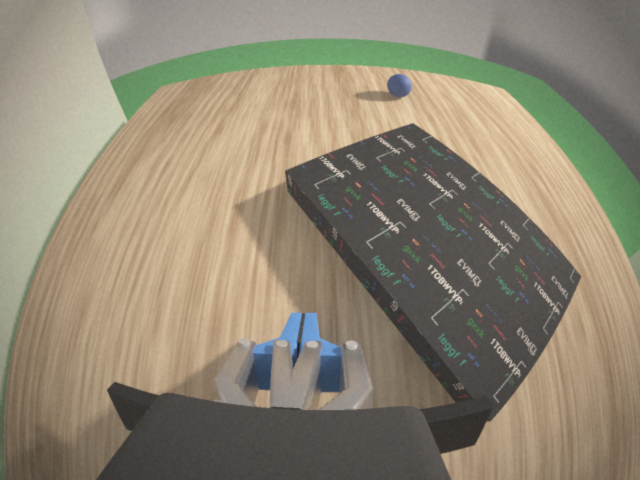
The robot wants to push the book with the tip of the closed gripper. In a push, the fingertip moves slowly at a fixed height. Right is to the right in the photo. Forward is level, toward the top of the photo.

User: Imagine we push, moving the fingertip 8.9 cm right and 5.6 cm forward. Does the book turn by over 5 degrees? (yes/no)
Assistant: no
